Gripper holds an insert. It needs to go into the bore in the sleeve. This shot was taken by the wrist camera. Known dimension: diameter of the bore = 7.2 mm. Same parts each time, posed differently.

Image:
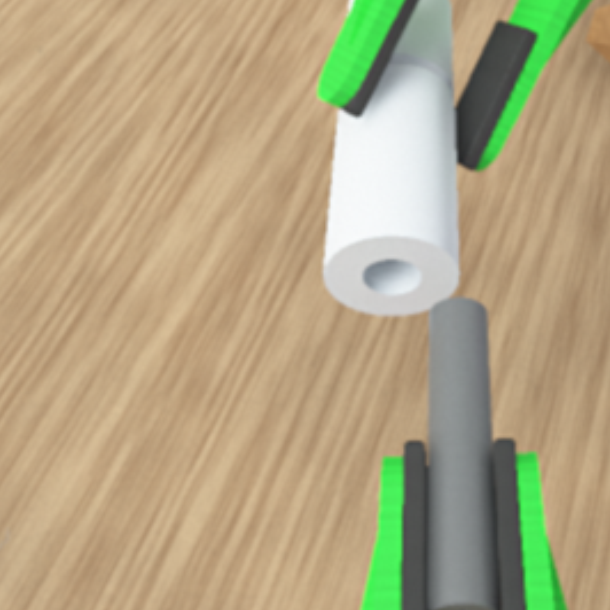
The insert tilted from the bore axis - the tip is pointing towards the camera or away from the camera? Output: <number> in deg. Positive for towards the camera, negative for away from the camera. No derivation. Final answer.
-0.4
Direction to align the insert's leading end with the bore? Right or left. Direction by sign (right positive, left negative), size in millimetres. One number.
-7.9
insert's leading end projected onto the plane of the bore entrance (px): x=457, y=276

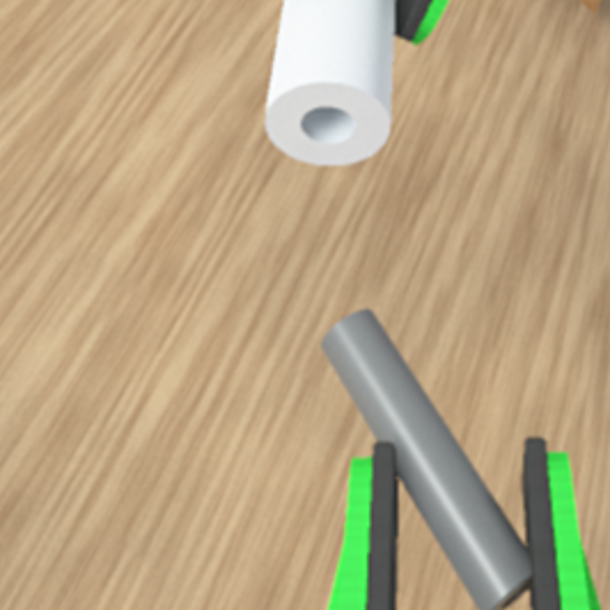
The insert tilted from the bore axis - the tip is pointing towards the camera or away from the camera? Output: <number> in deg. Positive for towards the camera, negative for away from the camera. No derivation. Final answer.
3.5
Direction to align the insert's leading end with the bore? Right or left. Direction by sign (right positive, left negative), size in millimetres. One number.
-4.4
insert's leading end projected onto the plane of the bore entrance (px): x=359, y=145

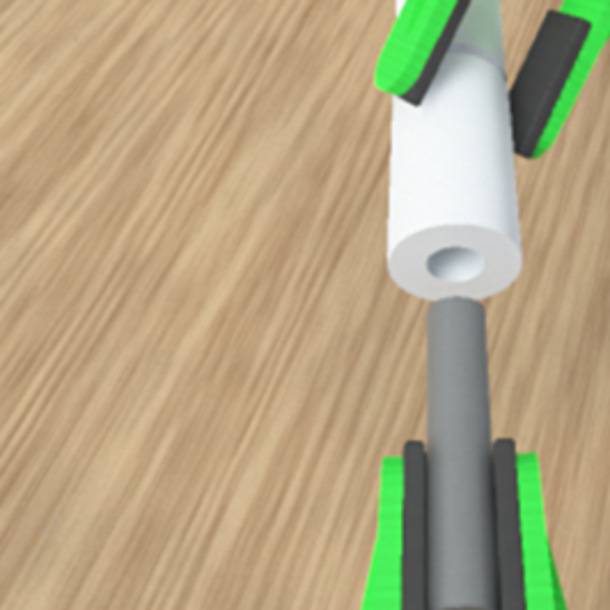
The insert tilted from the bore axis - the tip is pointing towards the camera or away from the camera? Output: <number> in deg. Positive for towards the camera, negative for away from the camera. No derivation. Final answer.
0.0
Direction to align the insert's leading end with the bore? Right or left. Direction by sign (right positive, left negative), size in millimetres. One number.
0.0
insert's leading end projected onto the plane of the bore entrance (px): x=454, y=264

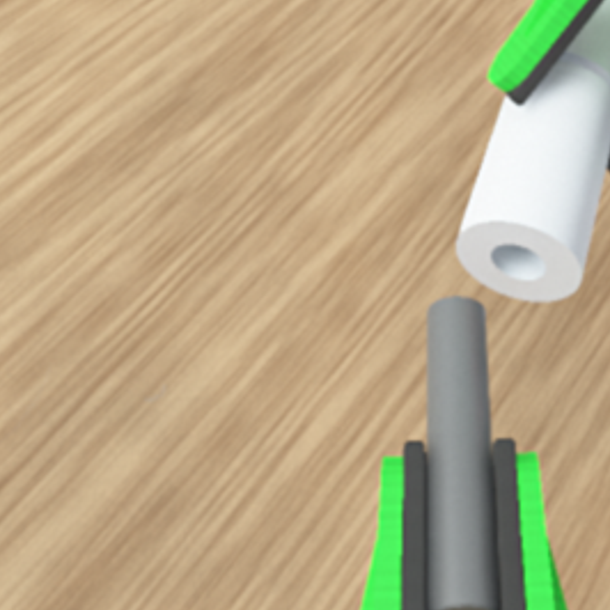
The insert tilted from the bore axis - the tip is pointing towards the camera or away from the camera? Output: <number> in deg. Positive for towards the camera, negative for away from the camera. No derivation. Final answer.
-3.4
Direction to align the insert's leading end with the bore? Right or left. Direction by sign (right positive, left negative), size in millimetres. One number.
5.3
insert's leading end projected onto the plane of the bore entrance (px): x=481, y=233

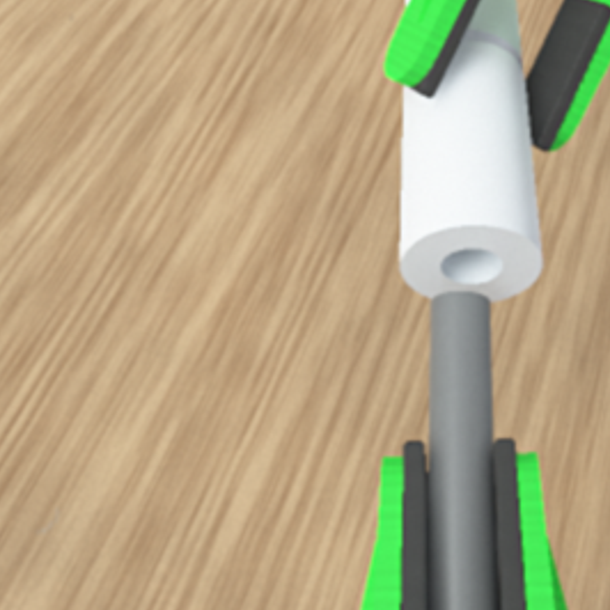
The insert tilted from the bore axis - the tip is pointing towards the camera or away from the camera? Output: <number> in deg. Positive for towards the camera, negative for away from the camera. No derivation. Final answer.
9.0
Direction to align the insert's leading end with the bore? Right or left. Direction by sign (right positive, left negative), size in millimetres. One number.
1.4
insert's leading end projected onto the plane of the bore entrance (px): x=459, y=279

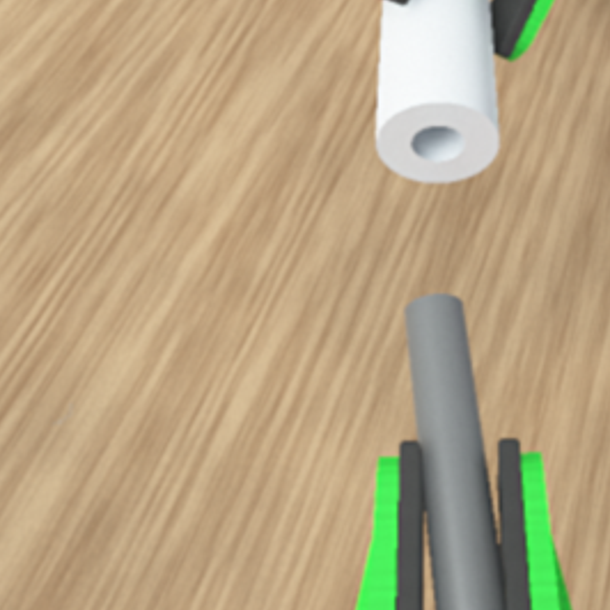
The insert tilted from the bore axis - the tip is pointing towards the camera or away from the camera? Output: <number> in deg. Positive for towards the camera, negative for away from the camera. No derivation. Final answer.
5.2
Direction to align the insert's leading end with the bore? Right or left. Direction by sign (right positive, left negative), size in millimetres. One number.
0.7
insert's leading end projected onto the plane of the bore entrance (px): x=432, y=149

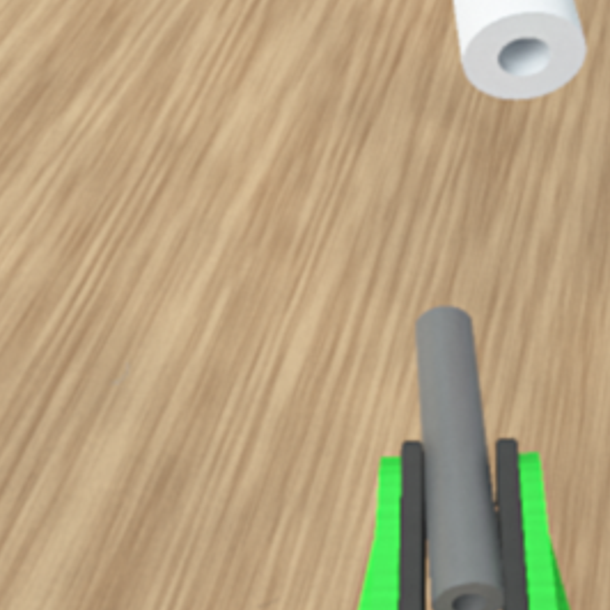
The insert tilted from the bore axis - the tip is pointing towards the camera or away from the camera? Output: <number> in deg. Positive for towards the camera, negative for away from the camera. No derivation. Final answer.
-10.6
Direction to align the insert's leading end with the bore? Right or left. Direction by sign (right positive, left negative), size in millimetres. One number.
14.8
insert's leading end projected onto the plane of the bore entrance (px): x=426, y=138

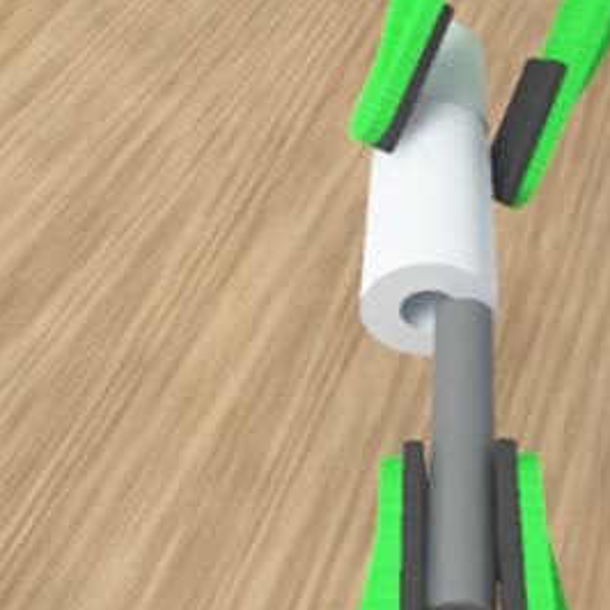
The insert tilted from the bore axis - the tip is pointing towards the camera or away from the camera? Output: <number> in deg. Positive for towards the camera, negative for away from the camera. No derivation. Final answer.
5.4
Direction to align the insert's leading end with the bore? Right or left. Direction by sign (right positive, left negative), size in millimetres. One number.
-4.0
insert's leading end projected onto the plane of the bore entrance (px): x=463, y=307
